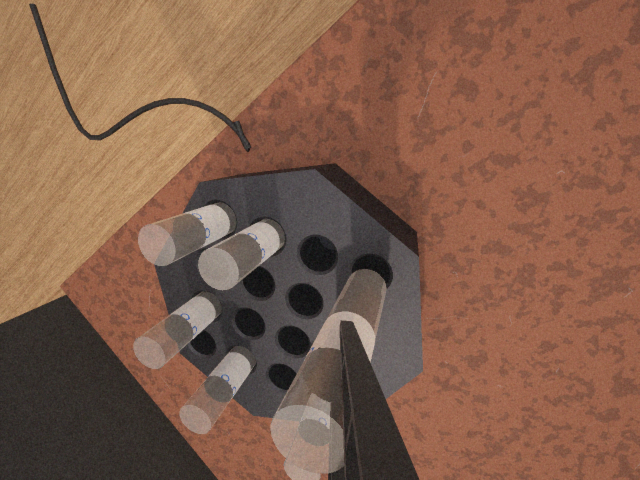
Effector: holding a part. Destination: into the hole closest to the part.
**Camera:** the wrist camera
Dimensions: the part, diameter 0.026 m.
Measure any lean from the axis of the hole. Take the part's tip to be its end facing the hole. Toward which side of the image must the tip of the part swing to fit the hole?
Left
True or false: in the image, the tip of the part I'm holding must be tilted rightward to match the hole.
False
